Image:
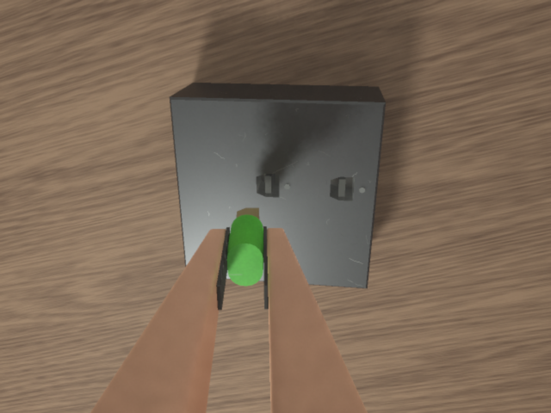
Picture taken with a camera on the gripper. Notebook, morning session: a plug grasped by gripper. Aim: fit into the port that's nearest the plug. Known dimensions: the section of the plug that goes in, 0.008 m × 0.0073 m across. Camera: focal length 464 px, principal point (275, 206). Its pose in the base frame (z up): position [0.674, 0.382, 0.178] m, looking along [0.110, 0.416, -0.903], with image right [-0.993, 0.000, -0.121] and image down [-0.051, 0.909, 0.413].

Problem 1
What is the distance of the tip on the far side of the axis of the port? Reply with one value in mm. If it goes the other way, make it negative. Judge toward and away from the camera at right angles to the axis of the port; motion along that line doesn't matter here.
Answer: 8.1
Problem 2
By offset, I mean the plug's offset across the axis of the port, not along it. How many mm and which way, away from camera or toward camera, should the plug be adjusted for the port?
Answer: 8.1 mm toward the camera.
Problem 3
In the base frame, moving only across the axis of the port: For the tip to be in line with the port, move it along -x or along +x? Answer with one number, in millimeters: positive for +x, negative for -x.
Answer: -4.7
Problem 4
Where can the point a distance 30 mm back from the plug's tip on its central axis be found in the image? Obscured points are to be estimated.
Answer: (245, 261)
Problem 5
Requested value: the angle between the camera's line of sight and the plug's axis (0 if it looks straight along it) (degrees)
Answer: 23°
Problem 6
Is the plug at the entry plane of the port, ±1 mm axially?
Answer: No
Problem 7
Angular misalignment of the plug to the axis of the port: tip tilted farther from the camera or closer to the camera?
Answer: Farther
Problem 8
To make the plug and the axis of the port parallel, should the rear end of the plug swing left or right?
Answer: Left
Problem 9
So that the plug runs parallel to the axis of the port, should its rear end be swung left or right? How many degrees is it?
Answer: Left, 7°
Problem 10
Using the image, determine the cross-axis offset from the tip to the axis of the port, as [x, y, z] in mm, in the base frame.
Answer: [-4.7, -6.9, 0.0]
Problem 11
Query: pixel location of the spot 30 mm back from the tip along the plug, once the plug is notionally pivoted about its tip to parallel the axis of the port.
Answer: (229, 266)
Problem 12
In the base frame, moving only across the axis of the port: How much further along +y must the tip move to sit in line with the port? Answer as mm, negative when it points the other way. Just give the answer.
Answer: -6.9
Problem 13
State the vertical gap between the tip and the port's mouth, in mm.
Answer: 13.0 mm
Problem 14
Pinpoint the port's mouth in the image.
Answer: (267, 185)
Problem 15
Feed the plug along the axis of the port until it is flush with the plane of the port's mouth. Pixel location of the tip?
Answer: (254, 202)
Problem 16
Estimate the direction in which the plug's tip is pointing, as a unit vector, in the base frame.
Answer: [0.15, 0.05, -0.99]
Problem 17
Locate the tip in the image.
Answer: (248, 218)
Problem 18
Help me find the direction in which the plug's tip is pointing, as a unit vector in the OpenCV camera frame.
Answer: [-0.03, -0.37, 0.93]
